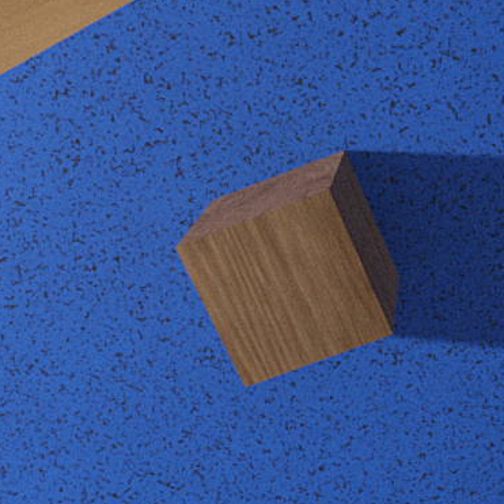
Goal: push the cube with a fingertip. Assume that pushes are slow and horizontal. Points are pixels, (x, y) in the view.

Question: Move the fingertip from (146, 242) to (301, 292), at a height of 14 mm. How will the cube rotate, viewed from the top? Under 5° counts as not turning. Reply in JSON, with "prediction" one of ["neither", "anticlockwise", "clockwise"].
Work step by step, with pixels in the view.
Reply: In the view, it goes mostly right.
The center of mass is at (297, 263). Projected to the push's height, it's at (301, 252).
The push's line passes below the center of mass.
Pushing right, below the center of mass, turns it counterclockwise.
Answer: {"prediction": "anticlockwise"}
